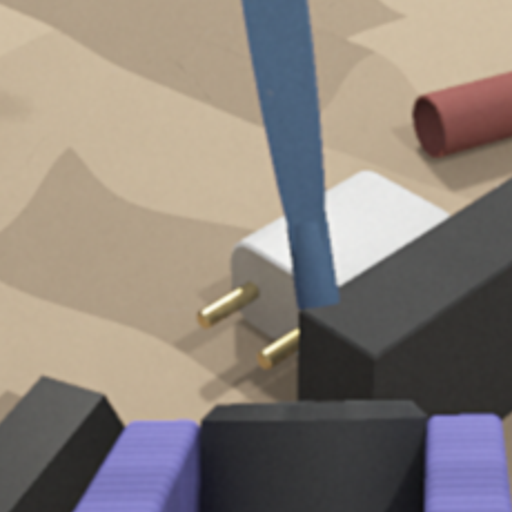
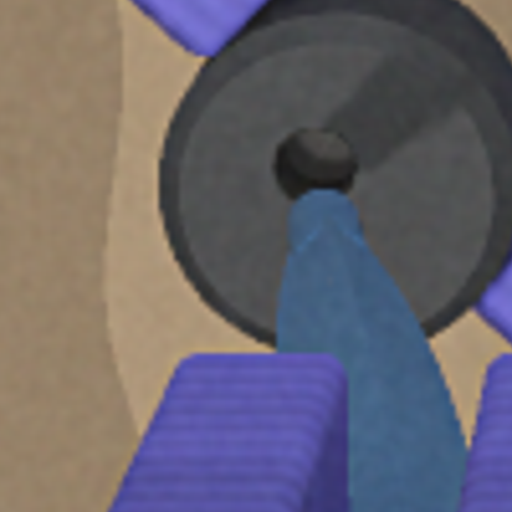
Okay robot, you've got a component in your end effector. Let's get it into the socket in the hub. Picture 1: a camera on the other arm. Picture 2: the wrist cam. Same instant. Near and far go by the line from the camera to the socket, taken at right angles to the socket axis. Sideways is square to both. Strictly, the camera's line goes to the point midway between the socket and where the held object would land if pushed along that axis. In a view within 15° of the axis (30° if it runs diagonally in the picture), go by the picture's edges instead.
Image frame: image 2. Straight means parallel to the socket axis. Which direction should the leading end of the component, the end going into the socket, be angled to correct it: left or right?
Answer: right
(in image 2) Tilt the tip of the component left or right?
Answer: Right
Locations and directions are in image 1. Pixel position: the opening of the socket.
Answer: [335, 402]
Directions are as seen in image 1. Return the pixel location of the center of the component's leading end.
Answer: [318, 305]
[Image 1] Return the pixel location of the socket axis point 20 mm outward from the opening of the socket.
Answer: [335, 219]
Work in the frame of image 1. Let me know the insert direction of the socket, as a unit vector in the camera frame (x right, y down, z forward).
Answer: [0.02, 0.99, -0.12]
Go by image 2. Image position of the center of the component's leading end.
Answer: [322, 223]
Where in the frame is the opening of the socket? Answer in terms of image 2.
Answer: [314, 168]
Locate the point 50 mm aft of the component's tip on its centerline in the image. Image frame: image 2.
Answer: [387, 496]
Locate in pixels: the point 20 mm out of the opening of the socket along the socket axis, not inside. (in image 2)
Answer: [277, 254]
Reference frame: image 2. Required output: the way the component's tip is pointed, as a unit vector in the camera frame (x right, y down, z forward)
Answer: [-0.20, -0.18, 0.96]
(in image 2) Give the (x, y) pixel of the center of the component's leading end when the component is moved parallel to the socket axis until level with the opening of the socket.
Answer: [339, 179]
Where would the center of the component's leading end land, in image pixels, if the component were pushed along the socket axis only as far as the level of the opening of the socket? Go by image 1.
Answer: [319, 402]
